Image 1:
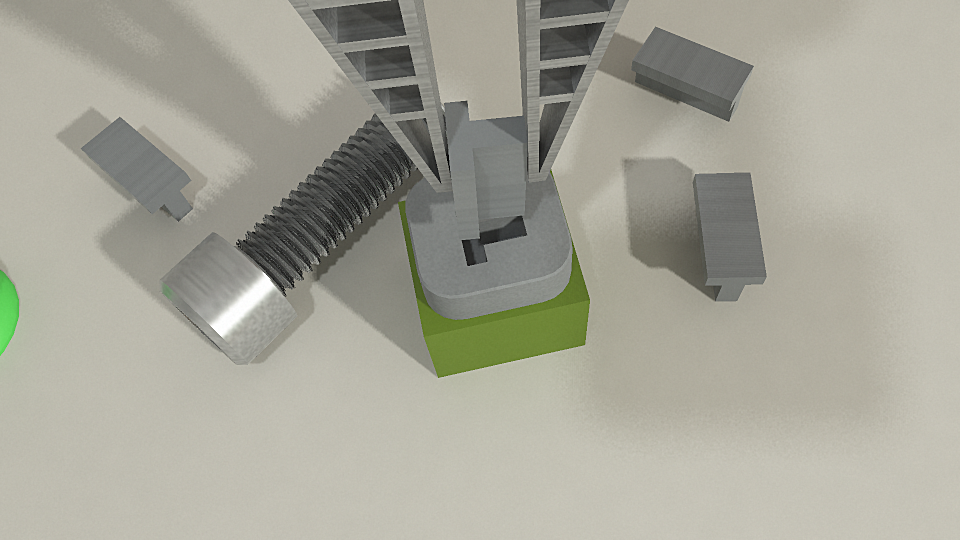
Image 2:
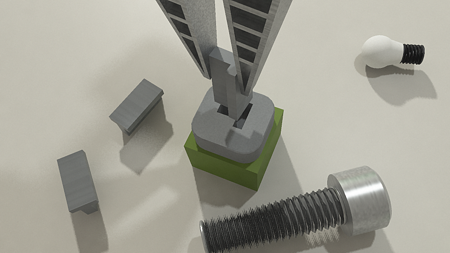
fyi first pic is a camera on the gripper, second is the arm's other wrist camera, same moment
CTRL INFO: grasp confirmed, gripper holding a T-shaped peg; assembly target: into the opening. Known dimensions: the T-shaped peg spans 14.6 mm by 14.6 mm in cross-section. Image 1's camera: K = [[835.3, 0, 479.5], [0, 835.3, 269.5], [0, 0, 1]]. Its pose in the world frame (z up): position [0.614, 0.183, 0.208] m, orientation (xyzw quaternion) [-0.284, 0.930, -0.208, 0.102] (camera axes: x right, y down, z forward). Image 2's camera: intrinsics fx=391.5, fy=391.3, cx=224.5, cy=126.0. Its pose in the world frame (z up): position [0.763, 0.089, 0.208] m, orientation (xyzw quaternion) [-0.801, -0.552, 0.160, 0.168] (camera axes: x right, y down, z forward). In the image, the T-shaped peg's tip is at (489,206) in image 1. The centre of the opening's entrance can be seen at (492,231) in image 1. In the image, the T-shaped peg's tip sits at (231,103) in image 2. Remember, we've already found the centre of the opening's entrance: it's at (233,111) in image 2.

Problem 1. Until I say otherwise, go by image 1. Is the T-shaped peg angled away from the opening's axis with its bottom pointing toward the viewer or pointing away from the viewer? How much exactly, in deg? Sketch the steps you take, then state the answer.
Bottom at (489,206)
30 mm back along its center line: (486,136)
If it were straight, that would be at (480,124)
The difference has a component of 12.5 px toward the viewer
At about 4.4 px/mm, that's 12.5 / 4.4 = 2.8 mm
Its tail end leans asin(2.8 / 30) = 5° that way, so its bottom points away from the viewer
=> 5° away
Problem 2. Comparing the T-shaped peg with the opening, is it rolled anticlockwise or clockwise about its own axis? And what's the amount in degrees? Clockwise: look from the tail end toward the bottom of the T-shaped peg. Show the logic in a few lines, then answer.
Across its bottom, its midline runs from (456,209) to (523,203)
Matched to the opening, that would run from (457,213) to (522,199)
So it's rolled about 7° clockwise
=> 7° clockwise
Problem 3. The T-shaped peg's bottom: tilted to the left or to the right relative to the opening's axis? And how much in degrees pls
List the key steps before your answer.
Bottom at (489,206)
30 mm back along its center line: (486,136)
If it were straight, that would be at (480,124)
The difference has a component of 5.2 px to the right
At about 5.38 px/mm, that's 5.2 / 5.38 = 1.0 mm
Its tail end leans asin(1.0 / 30) = 2° that way, so its bottom points to the left
=> 2° left
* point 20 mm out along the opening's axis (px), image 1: (487,184)
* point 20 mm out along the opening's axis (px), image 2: (230,89)
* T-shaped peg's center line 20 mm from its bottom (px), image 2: (229,75)
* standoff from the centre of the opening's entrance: 9.7 mm
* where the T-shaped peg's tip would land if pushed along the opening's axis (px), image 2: (232,112)
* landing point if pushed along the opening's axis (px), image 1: (492,228)
